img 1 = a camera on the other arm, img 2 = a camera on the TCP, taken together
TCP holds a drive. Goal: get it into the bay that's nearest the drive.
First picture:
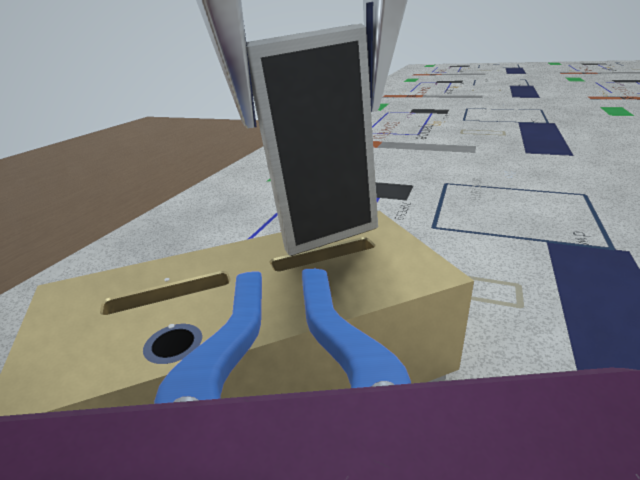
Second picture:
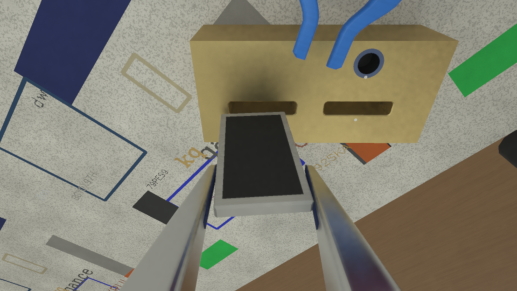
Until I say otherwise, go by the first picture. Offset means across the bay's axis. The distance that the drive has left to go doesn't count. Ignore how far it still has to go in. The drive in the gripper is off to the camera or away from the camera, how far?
Away from the camera, 7.0 mm.
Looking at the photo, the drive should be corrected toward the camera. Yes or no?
Yes
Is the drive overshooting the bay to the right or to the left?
right
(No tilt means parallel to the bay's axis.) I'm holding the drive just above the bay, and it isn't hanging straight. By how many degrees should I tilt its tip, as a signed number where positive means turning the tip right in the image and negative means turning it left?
-5°
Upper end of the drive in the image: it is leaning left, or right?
left
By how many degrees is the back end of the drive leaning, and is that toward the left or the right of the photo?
5°, toward the left.
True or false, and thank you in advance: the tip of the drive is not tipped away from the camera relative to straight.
False
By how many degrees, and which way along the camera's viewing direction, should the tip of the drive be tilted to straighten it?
2° toward the camera
